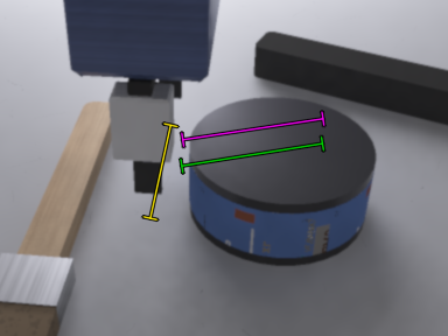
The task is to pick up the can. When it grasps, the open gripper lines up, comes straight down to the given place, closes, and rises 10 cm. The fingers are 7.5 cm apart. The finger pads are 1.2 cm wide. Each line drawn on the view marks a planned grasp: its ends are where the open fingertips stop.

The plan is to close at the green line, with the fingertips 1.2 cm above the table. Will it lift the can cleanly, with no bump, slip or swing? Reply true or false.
false
